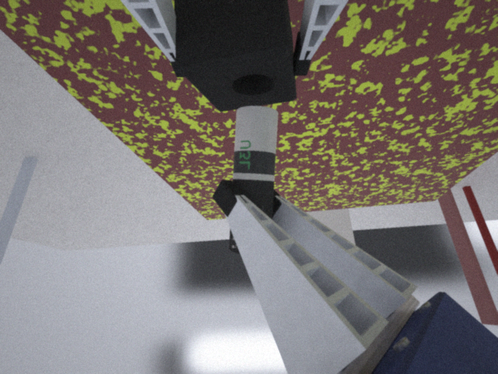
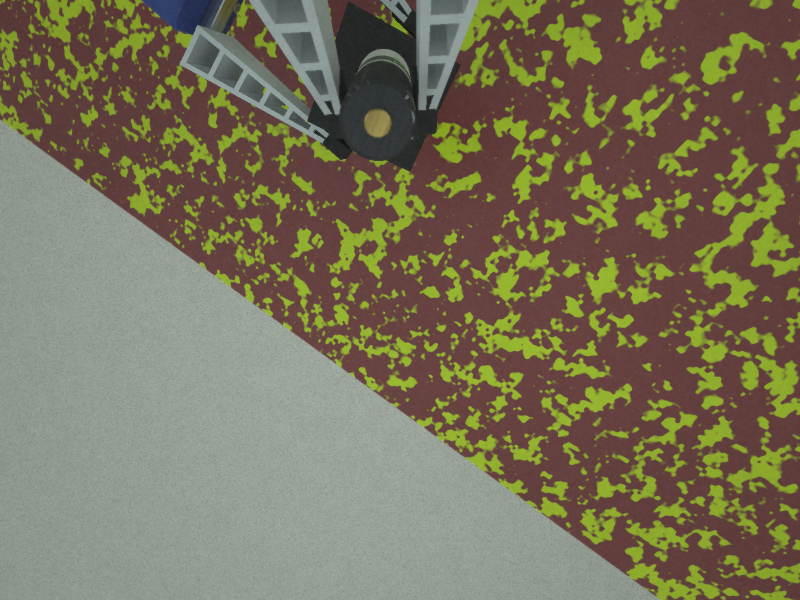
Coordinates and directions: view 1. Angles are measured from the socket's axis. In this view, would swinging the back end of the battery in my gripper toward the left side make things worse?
Yes

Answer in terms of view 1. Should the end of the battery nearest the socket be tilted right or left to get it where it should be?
left

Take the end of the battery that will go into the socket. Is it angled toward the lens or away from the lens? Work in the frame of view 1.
Toward the lens

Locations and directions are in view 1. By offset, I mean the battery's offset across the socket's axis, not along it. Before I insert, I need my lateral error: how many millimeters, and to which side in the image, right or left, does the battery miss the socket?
1 mm, right

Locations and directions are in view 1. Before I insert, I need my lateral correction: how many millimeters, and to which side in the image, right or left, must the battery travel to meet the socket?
1 mm, left

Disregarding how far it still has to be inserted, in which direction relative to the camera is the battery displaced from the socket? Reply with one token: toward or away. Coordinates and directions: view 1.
away

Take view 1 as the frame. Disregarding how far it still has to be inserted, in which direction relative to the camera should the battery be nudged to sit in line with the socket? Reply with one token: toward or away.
toward
